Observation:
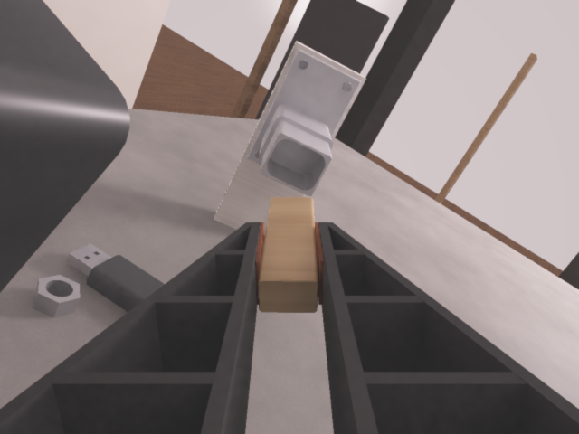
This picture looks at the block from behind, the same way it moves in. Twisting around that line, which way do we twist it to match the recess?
Clockwise.
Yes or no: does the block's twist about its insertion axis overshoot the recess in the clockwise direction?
No
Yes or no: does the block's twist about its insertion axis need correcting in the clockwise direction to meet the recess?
Yes
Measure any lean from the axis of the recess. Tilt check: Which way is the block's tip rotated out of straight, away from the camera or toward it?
The tip is rotated 2° toward the camera.
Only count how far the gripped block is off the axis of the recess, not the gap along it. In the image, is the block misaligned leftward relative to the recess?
Yes
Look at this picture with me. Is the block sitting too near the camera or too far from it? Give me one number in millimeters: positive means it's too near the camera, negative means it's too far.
-3 mm
